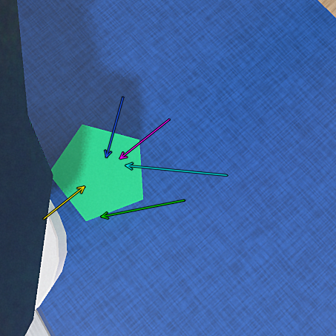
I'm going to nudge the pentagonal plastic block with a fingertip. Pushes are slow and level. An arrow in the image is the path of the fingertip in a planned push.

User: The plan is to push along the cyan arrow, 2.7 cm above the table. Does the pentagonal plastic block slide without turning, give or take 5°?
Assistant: No.
